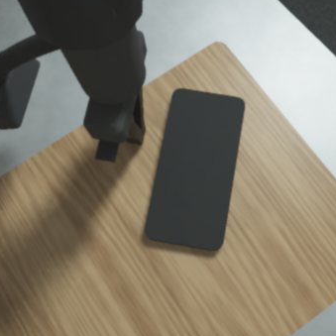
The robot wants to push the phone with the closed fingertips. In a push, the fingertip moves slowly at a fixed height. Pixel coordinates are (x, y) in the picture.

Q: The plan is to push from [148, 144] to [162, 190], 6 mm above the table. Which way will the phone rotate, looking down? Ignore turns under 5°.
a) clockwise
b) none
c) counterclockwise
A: c
